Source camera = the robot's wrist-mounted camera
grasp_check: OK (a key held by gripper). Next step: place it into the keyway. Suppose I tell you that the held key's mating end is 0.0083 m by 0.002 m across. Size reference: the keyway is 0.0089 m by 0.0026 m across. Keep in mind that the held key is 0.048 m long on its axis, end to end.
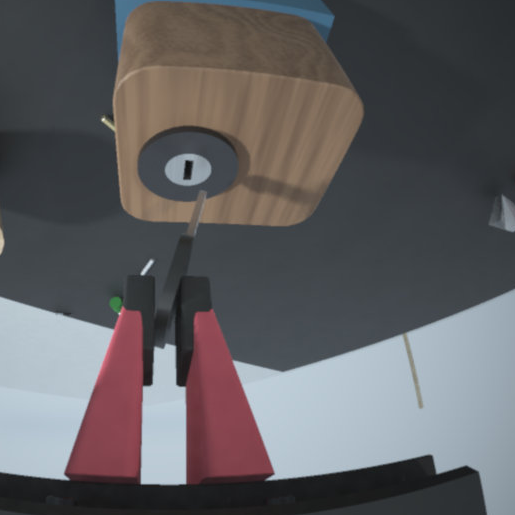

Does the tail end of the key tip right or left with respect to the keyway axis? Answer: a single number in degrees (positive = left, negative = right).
16

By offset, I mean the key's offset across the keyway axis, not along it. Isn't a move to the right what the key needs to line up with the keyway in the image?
No
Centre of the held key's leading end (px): (203, 193)
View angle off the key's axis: 49°
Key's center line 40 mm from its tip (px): (168, 309)

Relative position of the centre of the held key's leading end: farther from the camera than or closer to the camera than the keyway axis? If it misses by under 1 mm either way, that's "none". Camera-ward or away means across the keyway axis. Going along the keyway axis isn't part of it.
Farther

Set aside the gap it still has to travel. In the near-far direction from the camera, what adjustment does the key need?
Move it nearer the camera.
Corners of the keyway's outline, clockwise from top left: (185, 159), (193, 160), (191, 179), (182, 179)
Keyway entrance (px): (188, 170)
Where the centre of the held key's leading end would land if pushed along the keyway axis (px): (202, 177)
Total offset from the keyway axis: 5.7 mm
